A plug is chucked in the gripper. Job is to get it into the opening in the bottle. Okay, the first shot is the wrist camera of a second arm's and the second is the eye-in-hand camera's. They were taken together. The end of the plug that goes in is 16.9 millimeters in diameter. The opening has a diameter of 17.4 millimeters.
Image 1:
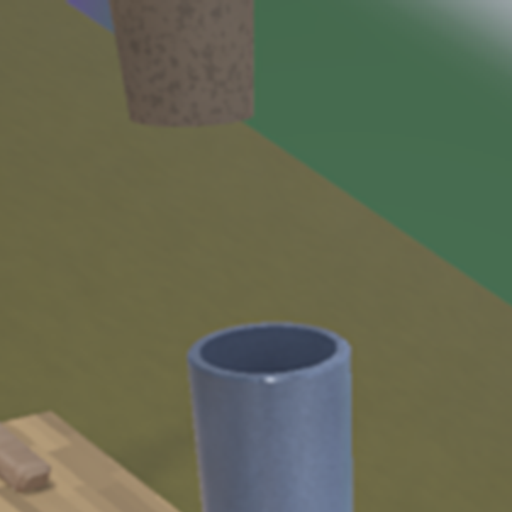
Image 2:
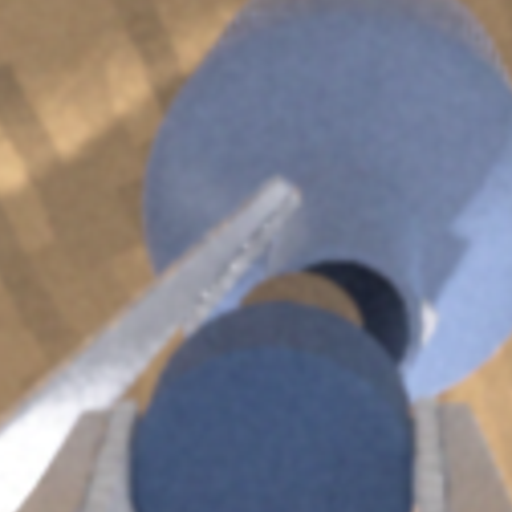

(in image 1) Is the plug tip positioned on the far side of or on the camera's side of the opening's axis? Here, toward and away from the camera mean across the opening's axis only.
Far side
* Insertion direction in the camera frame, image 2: [-0.02, -0.37, 0.93]
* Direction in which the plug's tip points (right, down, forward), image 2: [-0.02, -0.37, 0.93]
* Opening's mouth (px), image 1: (268, 348)
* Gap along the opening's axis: 26.7 mm
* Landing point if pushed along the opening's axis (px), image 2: (306, 274)
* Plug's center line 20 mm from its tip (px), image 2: (286, 397)
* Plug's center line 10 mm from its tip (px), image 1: (183, 17)
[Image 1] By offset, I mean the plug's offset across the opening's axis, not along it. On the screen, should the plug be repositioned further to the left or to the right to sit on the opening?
It should be repositioned further to the right.
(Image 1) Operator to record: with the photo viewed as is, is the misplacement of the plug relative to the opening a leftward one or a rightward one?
Leftward
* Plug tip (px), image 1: (192, 116)
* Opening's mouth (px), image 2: (339, 329)
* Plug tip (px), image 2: (296, 337)
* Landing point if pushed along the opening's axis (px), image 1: (211, 342)
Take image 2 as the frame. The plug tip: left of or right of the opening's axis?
Left
